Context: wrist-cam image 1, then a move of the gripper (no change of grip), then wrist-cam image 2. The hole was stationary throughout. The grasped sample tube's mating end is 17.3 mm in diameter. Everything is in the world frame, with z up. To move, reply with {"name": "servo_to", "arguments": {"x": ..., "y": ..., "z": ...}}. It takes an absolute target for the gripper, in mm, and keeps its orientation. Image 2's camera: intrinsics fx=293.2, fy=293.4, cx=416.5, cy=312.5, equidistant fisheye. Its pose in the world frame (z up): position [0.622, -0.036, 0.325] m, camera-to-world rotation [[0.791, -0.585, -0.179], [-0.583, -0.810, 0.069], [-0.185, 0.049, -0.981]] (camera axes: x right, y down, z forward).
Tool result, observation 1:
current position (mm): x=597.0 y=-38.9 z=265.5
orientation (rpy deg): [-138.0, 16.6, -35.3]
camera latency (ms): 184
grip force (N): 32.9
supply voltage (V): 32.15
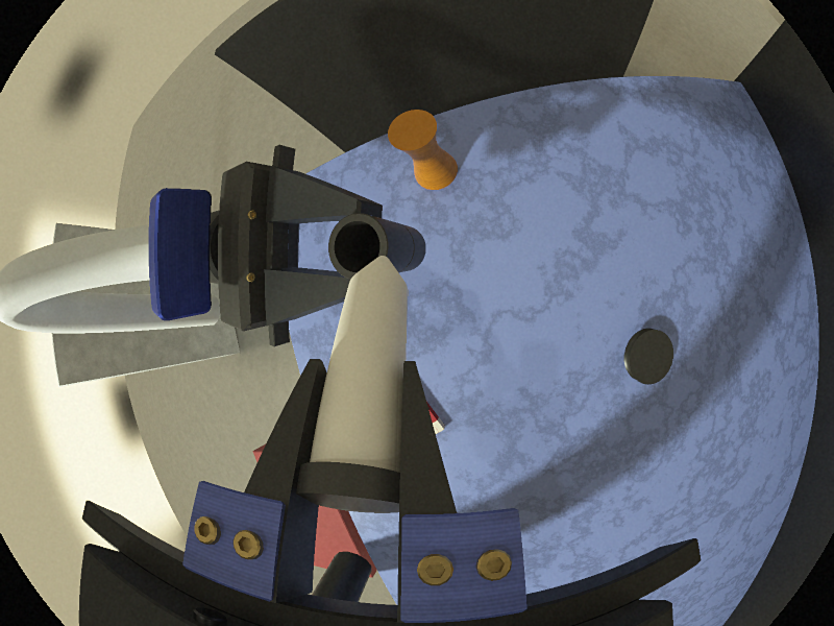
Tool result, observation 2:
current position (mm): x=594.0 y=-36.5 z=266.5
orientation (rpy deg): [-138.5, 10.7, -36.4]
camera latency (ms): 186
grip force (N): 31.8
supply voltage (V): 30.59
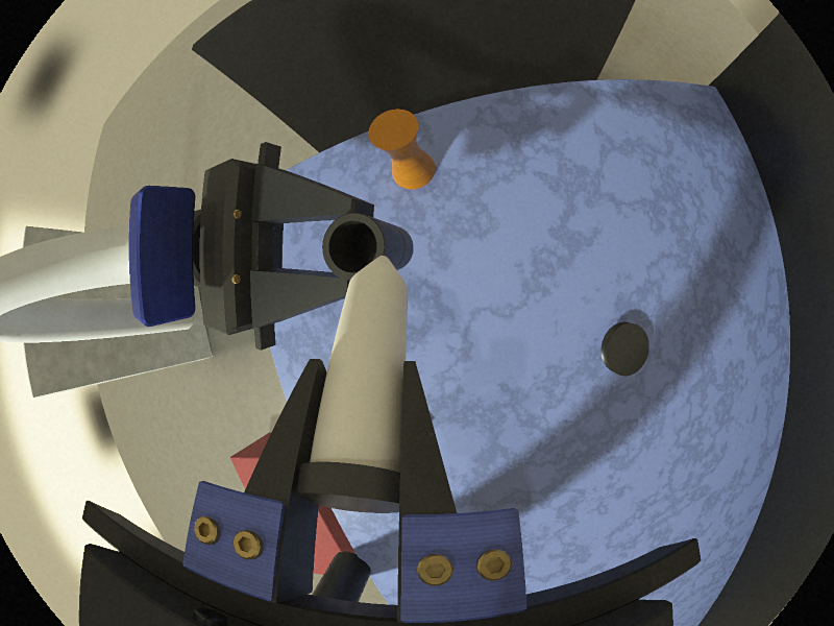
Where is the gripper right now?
x=594.0 y=-36.5 z=266.5
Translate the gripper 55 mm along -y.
{"name": "servo_to", "arguments": {"x": 594.0, "y": -91.5, "z": 266.5}}
